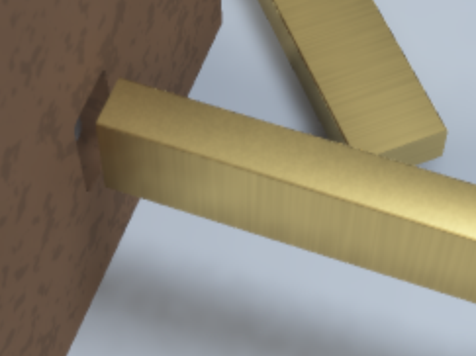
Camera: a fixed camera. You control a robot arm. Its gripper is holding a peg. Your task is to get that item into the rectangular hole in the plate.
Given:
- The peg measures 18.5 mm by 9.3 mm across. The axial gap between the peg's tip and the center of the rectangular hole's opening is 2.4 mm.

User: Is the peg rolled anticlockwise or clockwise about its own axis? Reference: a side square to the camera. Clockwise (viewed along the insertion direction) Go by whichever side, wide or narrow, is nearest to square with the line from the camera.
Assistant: Clockwise
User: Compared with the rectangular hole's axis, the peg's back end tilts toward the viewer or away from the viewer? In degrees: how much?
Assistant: 1° away
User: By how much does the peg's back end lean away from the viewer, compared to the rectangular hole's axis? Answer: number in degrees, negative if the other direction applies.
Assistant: +1
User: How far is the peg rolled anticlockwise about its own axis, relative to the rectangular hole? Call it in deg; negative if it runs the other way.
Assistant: -1
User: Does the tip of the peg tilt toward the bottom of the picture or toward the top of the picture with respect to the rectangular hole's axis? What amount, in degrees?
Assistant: 0°
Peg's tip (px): (112, 133)
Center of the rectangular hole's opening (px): (96, 133)
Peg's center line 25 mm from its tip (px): (263, 180)
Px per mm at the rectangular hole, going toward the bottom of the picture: 6.4
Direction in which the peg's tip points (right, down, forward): [-0.95, -0.28, 0.16]
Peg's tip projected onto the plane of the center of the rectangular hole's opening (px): (98, 129)
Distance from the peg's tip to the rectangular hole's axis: 1 mm
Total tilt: 1°
